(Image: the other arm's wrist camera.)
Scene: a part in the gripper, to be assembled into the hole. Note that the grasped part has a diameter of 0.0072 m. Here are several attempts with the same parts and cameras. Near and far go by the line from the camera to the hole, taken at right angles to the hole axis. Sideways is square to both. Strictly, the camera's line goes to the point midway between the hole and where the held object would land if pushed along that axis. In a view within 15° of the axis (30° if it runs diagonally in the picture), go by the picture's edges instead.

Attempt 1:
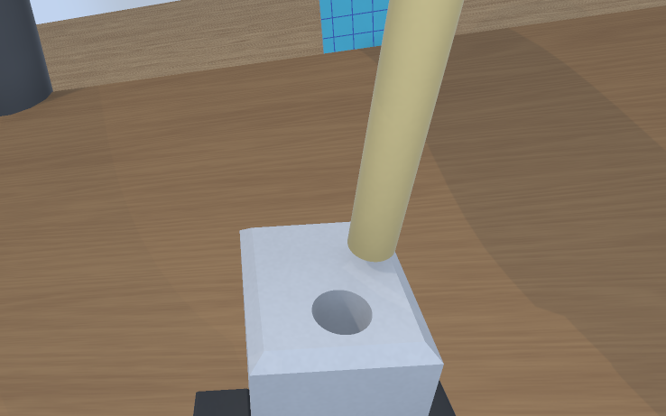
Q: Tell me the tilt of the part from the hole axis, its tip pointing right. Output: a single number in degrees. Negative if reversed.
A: -3
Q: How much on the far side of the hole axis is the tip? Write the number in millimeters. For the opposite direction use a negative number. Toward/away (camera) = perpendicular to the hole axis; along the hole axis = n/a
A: 12.1
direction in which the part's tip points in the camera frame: [0.04, 0.72, 0.69]

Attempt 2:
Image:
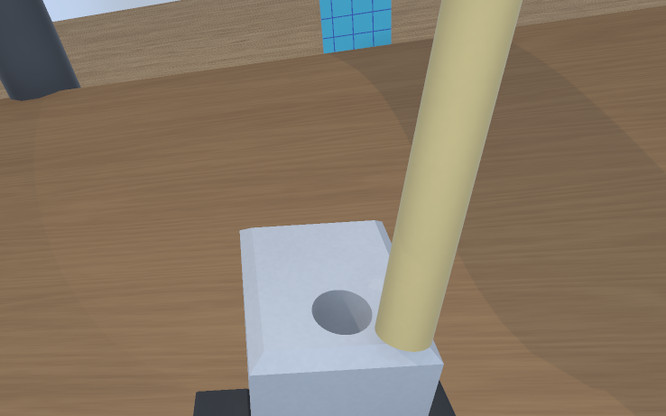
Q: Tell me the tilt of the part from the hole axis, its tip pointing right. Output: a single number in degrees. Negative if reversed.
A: -2
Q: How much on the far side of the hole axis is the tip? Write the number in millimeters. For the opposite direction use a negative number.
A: -2.5
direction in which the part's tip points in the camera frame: [-0.05, 0.91, 0.41]

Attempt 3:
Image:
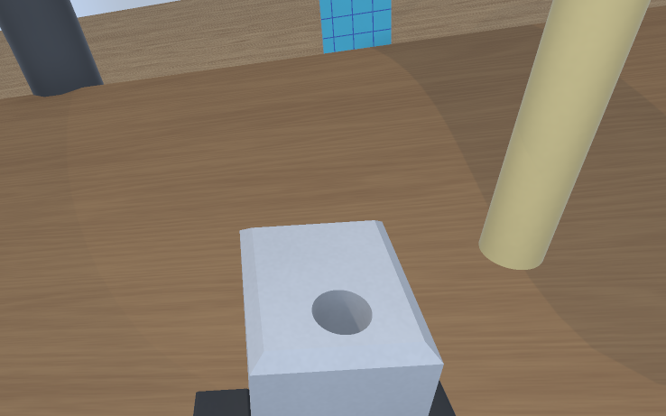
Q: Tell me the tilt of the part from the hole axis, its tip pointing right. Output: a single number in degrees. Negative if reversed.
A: 0
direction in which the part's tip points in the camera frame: [0.05, 0.81, 0.59]

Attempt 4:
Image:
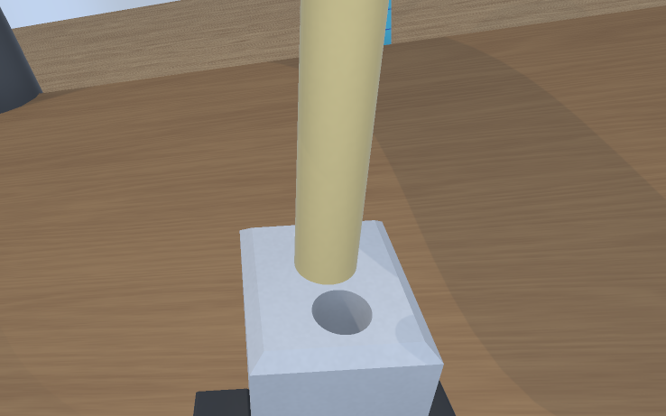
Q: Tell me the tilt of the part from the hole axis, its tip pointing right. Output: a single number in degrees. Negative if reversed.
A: 0
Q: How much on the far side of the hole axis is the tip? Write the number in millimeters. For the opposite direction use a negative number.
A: -4.9
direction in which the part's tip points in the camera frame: [0.05, 0.80, 0.59]

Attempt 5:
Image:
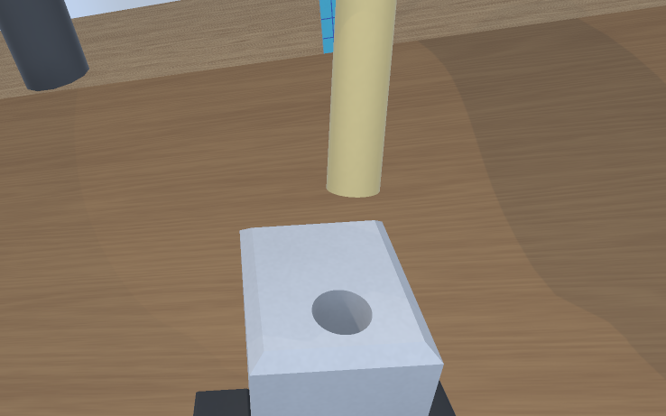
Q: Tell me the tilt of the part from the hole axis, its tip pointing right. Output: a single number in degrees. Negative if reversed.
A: 2
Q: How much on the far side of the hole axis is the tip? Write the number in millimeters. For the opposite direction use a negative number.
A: 9.9
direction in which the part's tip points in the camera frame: [0.01, 0.94, 0.35]

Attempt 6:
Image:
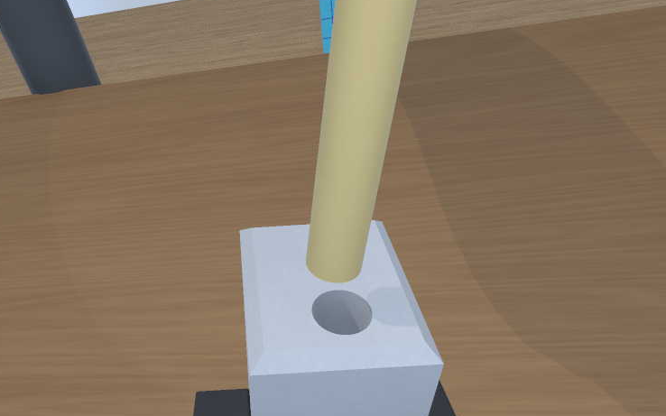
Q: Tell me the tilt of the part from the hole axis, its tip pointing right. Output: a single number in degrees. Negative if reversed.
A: -3
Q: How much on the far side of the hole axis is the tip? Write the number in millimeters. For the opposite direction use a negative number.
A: 0.6
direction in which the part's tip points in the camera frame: [0.00, 0.80, 0.60]

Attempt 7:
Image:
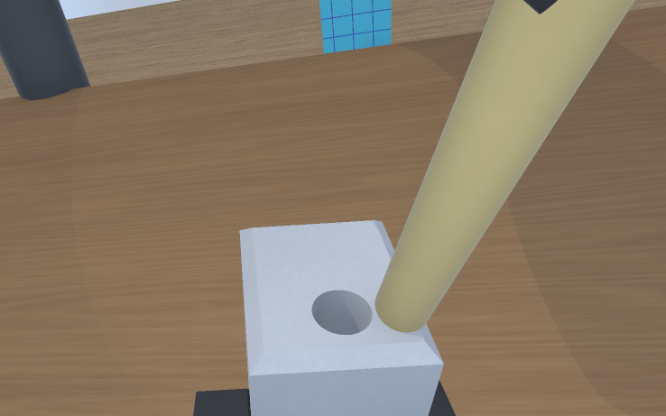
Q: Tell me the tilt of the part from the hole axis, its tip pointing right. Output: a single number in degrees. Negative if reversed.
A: -6
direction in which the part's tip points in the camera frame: [0.05, 0.58, 0.81]

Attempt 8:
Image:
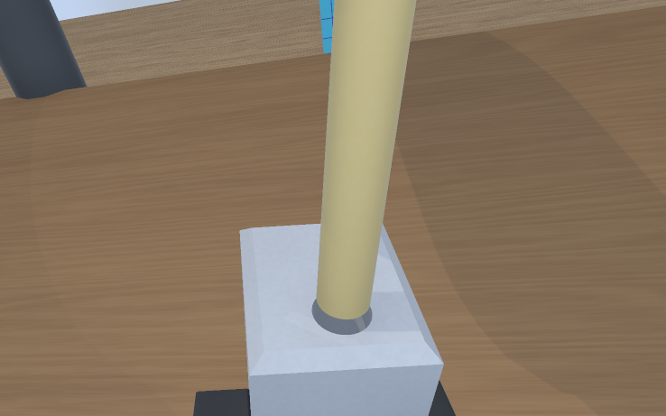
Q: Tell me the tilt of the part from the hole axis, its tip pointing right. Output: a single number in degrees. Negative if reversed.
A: 0
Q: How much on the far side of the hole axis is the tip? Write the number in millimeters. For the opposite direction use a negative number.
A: 0.0
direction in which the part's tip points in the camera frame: [0.05, 0.80, 0.59]
